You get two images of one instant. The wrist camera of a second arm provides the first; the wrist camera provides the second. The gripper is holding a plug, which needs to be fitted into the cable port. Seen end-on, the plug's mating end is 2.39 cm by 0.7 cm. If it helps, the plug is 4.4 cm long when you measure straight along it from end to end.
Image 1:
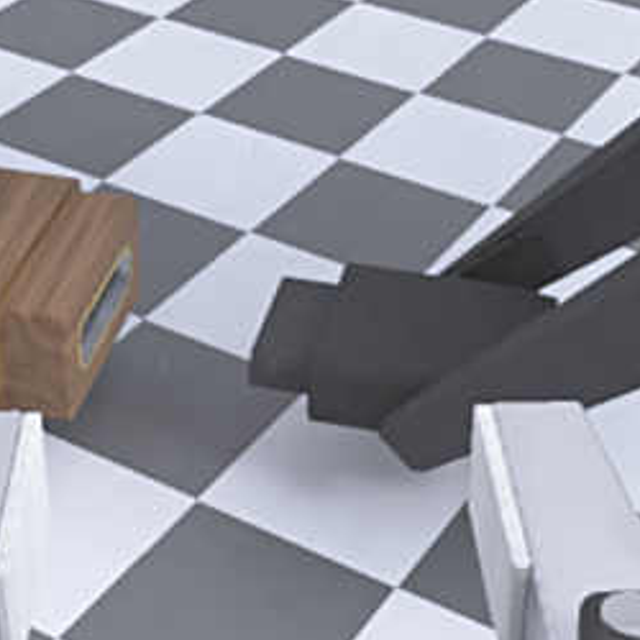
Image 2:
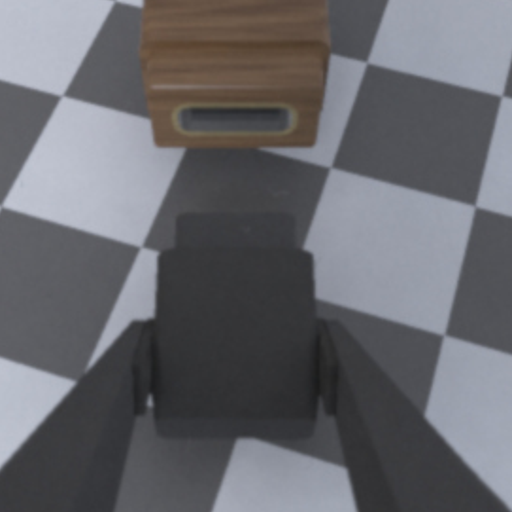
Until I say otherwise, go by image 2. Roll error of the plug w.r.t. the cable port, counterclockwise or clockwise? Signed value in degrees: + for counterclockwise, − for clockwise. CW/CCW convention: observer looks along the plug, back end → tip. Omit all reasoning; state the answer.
0
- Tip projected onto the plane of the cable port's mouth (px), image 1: [106, 304]
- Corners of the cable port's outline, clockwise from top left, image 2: [176, 107], [293, 107], [290, 131], [179, 131]
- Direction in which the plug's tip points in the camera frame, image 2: [0.00, -0.90, 0.43]
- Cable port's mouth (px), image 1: [106, 305]
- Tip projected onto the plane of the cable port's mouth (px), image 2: [235, 119]
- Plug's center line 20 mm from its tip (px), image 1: [392, 348]
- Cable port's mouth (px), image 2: [235, 119]
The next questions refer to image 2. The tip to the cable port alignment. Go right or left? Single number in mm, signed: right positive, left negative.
-0.1
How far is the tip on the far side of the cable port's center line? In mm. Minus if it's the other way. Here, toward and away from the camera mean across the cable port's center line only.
-0.2
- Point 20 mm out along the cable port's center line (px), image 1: [227, 324]
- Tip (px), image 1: [266, 329]
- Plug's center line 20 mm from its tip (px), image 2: [235, 310]
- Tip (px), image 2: [235, 221]
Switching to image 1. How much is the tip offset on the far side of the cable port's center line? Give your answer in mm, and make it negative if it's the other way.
0.0
